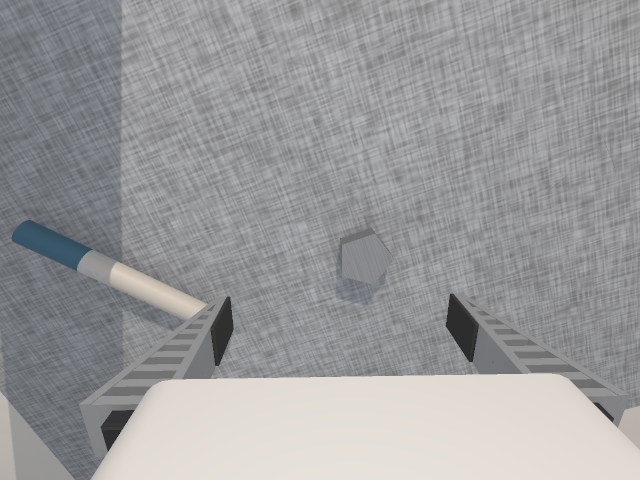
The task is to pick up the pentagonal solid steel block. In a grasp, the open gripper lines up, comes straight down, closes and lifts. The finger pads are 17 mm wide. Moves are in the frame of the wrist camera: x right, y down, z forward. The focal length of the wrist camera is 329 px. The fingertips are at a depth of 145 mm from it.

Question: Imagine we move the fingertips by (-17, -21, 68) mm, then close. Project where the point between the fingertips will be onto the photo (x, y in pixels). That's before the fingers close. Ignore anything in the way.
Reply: (307, 255)

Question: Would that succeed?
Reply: No

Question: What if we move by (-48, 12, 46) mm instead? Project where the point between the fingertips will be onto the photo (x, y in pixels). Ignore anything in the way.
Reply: (253, 314)

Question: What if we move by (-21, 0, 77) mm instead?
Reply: (301, 286)
